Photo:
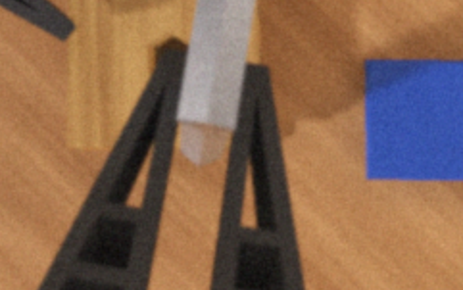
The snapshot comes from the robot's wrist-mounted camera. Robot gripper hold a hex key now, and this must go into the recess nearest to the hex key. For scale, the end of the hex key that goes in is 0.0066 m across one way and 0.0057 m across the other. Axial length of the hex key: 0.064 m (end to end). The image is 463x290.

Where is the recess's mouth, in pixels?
(173, 58)

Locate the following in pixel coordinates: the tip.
(202, 144)

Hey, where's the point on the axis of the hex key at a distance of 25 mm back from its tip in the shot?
(205, 127)

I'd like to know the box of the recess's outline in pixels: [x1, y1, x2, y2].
[152, 35, 193, 80]

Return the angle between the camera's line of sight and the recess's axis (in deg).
7.3

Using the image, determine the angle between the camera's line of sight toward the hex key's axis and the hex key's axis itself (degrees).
4.8

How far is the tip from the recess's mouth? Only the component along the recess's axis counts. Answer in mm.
Hard to tell when looking along the axis: about 0 to 17 mm. A side view would settle it.

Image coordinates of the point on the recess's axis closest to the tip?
(169, 53)

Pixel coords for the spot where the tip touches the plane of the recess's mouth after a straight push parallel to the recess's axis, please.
(205, 145)

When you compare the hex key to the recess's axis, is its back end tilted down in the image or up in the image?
Up

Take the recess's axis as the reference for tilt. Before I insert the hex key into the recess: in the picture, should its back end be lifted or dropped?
Dropped

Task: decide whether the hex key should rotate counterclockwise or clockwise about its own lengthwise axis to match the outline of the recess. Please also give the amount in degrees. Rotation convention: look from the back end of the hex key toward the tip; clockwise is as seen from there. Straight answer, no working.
9.7° counterclockwise

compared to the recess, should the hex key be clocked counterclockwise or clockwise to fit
counterclockwise

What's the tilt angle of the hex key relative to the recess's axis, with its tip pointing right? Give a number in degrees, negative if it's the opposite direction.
-4.3

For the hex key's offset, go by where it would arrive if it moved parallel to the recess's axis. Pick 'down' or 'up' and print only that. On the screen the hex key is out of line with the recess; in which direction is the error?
down

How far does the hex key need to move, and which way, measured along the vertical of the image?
13.0 mm toward the top
